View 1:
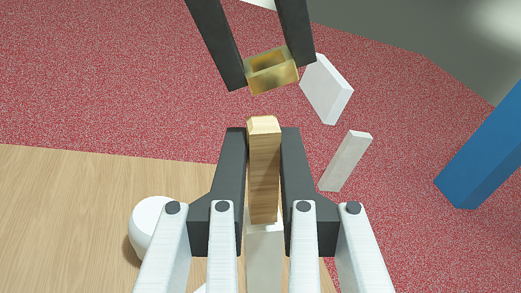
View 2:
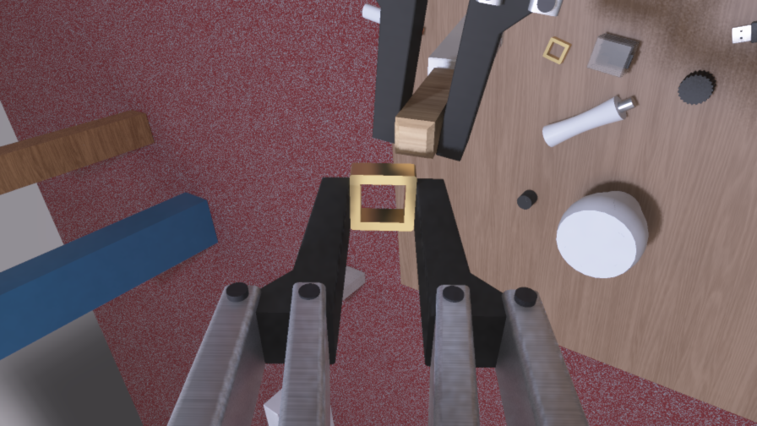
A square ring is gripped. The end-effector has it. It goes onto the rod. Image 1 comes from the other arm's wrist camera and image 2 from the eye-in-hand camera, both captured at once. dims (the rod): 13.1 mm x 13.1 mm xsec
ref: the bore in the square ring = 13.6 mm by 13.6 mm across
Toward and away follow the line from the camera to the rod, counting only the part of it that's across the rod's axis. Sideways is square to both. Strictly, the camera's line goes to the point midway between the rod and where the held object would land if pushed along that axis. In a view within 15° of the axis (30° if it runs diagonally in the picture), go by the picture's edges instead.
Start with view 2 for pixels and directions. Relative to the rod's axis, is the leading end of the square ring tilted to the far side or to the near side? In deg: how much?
far side, 9°
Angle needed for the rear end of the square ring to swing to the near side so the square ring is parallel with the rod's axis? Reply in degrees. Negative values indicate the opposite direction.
-9
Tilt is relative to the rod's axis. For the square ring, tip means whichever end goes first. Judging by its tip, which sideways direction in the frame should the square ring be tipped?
Right
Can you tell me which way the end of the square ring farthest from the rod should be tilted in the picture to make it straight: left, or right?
Left
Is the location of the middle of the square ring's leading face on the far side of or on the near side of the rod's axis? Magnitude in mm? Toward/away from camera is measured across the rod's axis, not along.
far side, 13.3 mm
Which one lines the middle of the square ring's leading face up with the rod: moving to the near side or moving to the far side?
near side
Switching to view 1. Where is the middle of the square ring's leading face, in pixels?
(272, 77)
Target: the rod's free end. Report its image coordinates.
(263, 120)
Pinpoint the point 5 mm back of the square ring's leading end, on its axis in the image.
(269, 67)
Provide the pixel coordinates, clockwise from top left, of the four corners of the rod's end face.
(250, 115), (272, 114), (275, 125), (253, 127)
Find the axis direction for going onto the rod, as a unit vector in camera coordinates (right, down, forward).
[0.00, 0.81, 0.58]
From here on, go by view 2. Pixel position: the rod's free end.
(412, 140)
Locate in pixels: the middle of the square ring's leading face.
(382, 190)
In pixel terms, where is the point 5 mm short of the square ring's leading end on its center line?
(382, 198)
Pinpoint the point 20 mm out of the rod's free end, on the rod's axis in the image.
(393, 169)
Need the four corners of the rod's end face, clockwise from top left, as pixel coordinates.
(399, 125), (427, 129), (425, 155), (398, 151)
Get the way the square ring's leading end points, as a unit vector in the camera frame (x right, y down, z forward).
[0.02, -0.55, 0.83]
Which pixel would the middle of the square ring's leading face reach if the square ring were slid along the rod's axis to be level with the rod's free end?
(395, 170)
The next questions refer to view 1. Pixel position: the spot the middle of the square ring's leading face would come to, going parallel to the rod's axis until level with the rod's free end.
(271, 105)
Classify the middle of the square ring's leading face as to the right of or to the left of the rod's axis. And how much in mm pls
right, 3.7 mm
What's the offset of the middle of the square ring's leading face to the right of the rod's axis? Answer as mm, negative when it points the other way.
3.7
